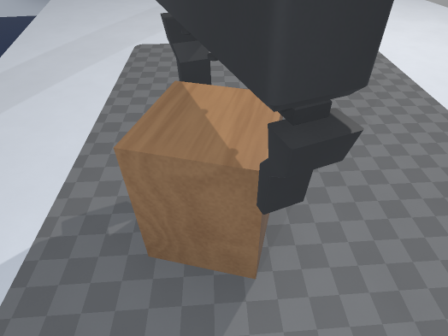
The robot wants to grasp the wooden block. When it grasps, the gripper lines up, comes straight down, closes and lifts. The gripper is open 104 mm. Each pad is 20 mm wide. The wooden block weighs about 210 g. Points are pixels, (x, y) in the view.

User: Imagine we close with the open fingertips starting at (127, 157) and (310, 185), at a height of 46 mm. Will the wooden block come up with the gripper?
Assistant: Yes
